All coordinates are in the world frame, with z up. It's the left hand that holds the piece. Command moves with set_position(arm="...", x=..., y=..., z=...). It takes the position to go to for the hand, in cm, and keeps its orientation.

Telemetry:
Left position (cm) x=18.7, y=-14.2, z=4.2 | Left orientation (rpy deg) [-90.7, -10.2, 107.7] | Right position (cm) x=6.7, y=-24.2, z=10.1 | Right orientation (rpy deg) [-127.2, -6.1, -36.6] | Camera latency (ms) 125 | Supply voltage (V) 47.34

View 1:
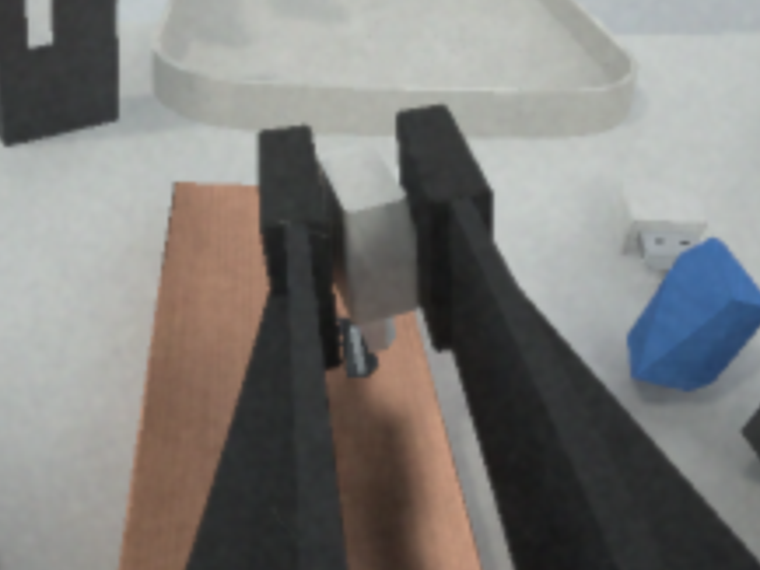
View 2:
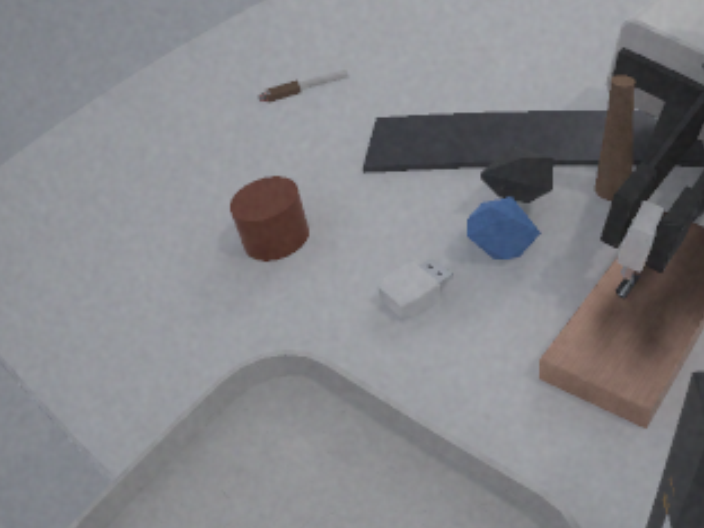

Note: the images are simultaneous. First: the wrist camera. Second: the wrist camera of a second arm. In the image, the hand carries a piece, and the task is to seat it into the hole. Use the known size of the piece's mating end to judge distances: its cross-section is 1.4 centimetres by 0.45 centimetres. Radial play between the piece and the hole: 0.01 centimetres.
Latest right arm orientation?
[-127.2, -6.1, -36.6]
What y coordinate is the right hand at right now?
-24.2
